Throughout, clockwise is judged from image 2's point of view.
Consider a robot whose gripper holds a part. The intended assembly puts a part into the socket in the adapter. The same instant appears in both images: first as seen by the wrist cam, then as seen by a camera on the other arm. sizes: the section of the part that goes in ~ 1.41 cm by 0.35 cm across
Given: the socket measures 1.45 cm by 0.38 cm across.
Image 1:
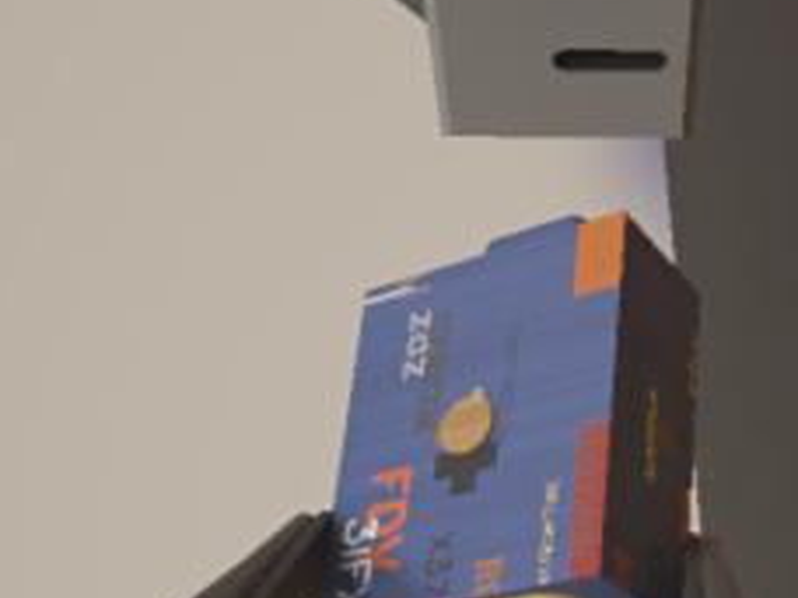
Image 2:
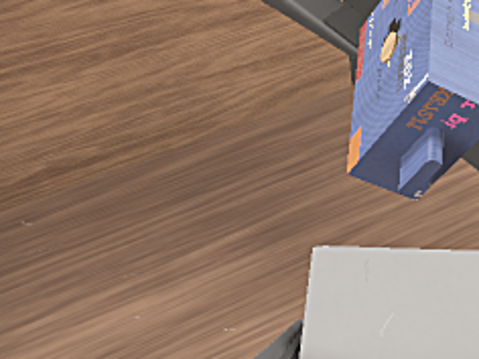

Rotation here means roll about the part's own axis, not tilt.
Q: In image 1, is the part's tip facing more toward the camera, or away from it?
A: away
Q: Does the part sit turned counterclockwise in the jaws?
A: no
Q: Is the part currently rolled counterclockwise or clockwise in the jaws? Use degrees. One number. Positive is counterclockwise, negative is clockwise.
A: -31
